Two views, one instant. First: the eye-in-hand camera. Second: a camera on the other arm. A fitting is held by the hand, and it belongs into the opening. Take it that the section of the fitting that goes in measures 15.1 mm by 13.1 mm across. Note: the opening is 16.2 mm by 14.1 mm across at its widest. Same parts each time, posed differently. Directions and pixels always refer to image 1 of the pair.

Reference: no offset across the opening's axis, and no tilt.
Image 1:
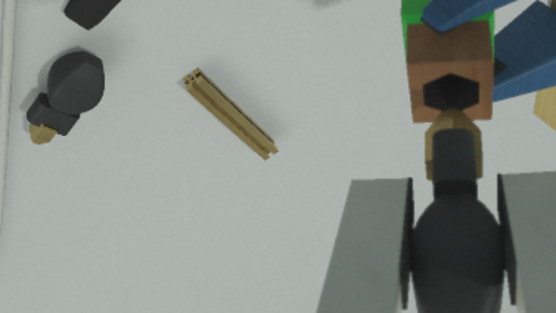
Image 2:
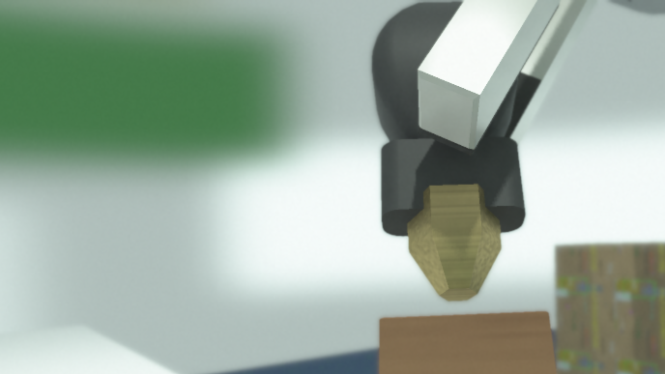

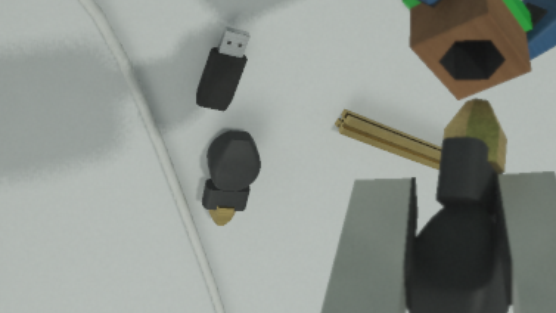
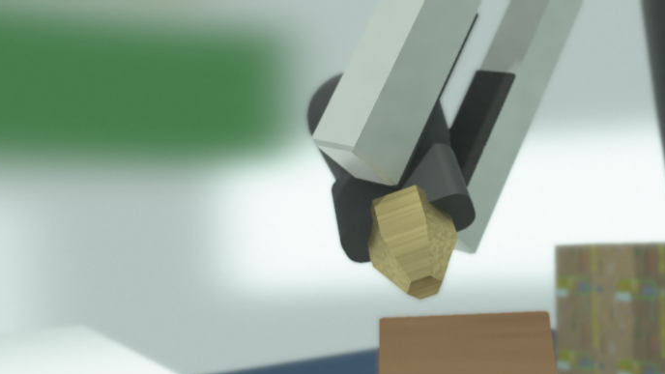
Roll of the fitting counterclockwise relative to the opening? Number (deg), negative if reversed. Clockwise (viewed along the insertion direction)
-13
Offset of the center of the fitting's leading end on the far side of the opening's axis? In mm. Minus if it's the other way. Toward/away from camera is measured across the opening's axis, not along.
5.3
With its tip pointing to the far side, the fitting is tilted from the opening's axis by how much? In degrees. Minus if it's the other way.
-16

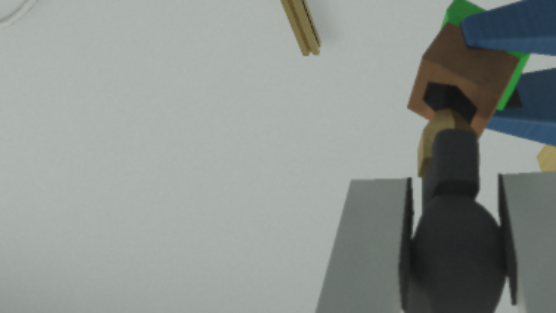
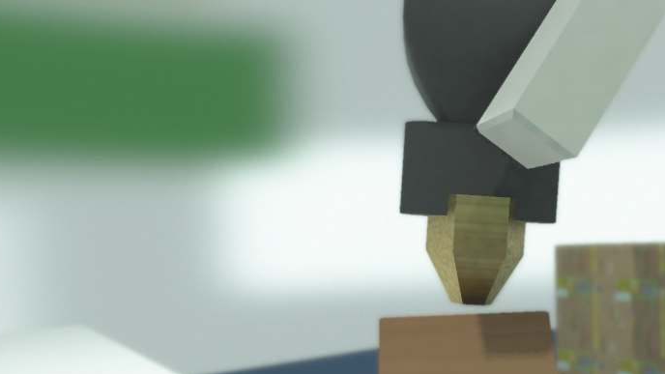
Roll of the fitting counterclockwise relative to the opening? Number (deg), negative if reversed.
2
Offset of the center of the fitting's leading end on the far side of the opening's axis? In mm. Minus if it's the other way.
-2.0
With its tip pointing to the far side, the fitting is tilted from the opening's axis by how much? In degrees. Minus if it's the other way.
10
